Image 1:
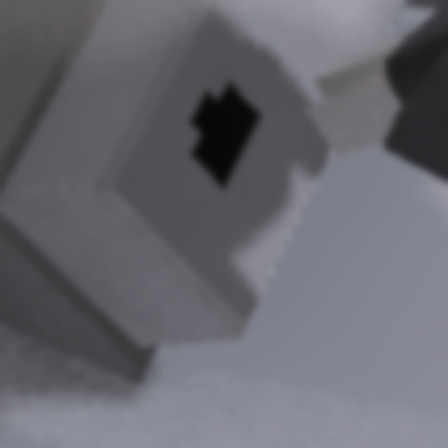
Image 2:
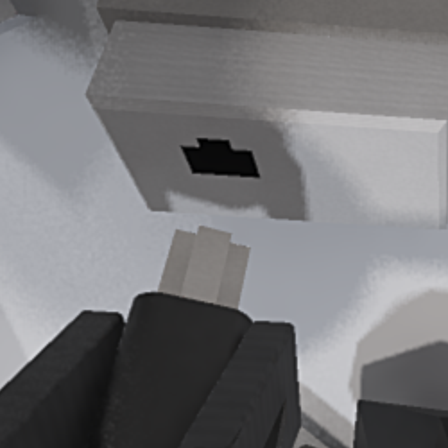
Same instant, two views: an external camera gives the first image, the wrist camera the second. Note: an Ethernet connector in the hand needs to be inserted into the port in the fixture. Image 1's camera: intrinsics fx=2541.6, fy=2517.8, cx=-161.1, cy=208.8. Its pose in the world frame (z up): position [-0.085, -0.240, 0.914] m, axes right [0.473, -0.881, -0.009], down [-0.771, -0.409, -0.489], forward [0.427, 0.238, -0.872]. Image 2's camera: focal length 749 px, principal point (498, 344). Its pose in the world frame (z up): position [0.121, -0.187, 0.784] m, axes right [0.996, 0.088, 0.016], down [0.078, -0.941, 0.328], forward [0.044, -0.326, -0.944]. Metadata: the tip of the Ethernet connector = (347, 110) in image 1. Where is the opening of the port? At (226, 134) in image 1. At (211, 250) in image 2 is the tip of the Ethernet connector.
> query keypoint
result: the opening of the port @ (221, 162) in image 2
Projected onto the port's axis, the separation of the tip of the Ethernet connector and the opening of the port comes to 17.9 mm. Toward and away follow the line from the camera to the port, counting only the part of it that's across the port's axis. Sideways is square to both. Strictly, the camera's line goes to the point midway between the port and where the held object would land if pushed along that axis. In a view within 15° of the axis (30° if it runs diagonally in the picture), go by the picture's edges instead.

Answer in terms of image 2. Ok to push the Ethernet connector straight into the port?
No. Tilt the Ethernet connector's tail end 8.5° further from the camera, pivoting on its tip. Roll it 20.8° anticlockwise, as seen from its tail end. Shift the Ethernet connector 2.1 mm to the left. Then push it straight in.
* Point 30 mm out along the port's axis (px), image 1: (418, 103)
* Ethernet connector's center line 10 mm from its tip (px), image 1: (409, 87)
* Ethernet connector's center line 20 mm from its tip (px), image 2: (186, 349)
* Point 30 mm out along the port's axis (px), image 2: (180, 309)
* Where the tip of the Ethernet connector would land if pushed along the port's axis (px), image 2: (233, 166)
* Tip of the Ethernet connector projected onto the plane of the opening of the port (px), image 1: (237, 128)
